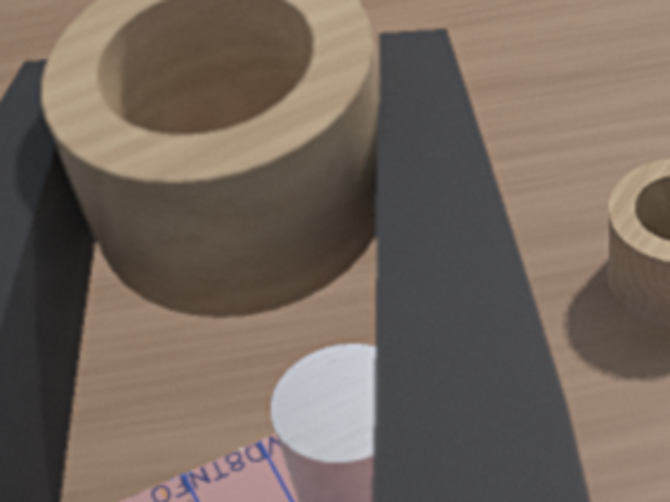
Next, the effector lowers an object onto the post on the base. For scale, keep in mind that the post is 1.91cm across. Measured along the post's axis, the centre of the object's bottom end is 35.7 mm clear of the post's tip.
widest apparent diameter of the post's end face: 149 px
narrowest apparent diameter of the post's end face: 115 px
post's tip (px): [344, 401]
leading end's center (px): [240, 197]
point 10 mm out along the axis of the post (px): [332, 350]
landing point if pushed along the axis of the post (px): [297, 401]
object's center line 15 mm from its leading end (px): [214, 97]
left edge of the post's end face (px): [272, 419]
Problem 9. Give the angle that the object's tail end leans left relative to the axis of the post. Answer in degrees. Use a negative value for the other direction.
-1
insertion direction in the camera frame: [0.14, 0.75, 0.64]
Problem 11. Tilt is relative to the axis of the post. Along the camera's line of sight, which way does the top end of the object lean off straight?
Toward the camera
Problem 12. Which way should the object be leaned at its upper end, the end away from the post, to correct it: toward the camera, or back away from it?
Back away from it
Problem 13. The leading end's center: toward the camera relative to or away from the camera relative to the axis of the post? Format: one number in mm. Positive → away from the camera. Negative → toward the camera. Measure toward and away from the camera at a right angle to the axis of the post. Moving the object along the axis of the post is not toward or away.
+1.8
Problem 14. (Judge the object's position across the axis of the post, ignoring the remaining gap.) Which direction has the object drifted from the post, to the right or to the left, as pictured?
It has drifted to the left.
